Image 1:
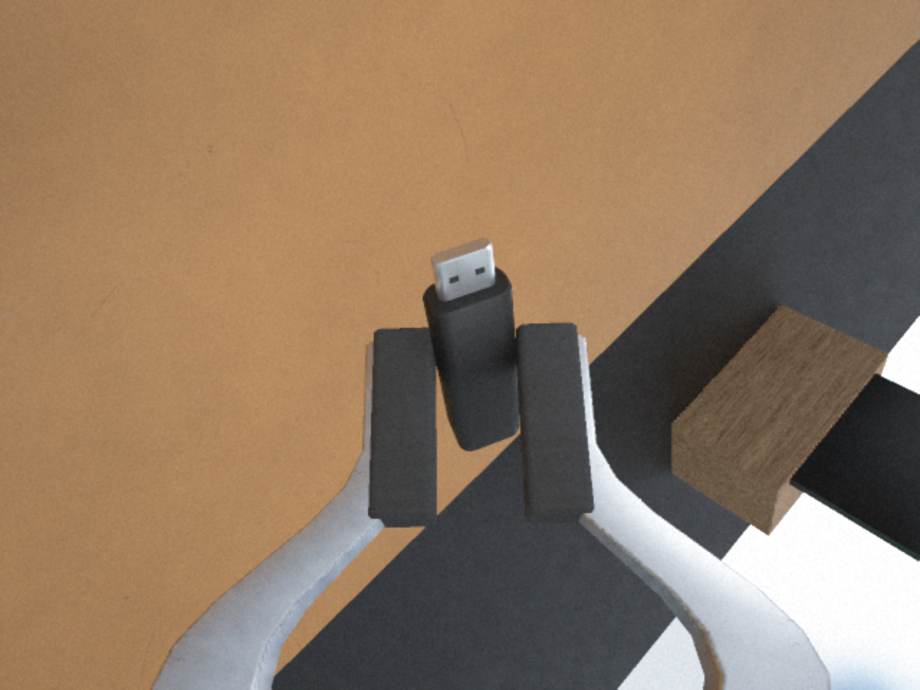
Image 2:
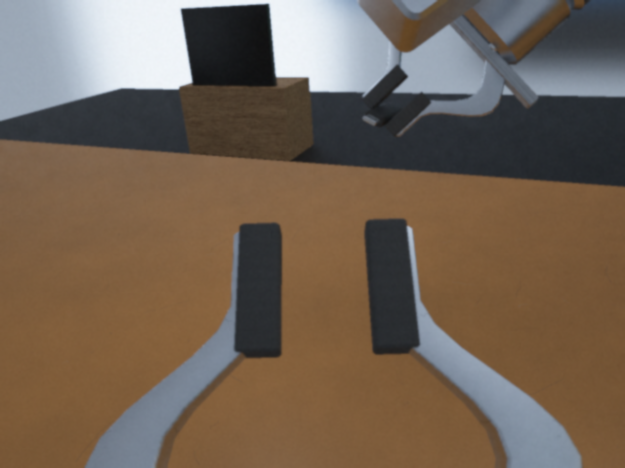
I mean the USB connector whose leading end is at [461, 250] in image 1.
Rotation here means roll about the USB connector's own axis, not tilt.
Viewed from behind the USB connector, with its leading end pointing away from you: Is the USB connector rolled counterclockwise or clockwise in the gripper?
Clockwise
